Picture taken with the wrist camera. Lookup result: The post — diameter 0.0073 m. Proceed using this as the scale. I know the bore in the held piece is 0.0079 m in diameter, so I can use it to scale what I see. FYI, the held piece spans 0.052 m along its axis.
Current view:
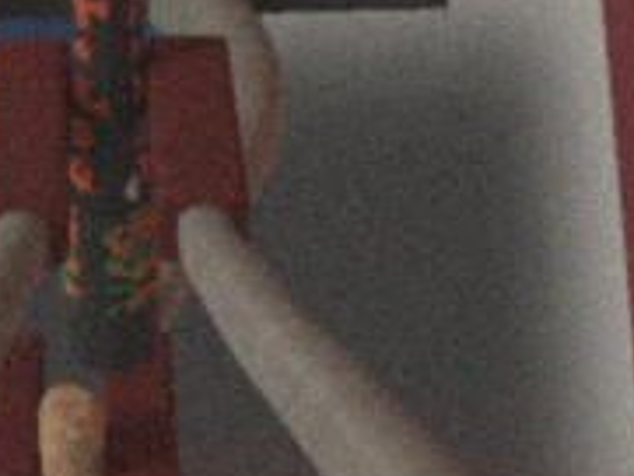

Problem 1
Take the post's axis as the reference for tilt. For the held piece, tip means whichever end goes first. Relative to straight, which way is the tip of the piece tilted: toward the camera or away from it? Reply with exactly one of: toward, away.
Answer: toward
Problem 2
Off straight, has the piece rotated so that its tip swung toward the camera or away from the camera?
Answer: Toward the camera
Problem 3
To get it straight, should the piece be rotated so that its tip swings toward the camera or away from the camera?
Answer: Away from the camera
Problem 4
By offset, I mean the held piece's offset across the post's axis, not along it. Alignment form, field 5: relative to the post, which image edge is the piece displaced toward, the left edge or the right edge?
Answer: Right edge
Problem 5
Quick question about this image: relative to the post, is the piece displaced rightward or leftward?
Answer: It's displaced rightward.
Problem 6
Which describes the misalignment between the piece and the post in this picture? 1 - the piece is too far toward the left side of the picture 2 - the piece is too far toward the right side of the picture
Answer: 2
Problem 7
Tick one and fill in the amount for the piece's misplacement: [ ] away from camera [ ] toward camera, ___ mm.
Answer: Away from camera, 8.4 mm
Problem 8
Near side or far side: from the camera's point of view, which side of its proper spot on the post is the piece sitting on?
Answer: Far side
